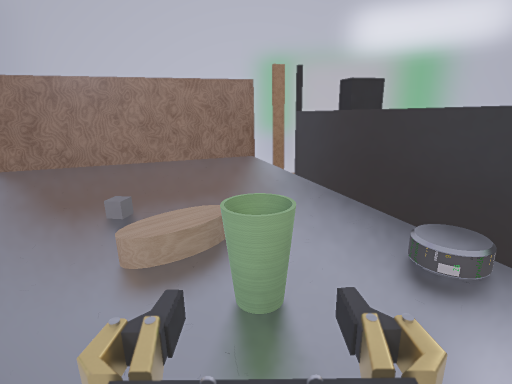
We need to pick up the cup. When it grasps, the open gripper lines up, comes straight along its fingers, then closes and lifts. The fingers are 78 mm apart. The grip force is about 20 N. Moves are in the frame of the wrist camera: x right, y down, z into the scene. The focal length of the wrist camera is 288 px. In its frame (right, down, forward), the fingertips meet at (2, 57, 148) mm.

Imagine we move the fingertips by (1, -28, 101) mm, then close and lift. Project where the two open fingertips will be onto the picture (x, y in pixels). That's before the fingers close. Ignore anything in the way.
(214, 227) and (304, 225)

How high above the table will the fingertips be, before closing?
85 mm

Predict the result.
It slips out as the fingers close.
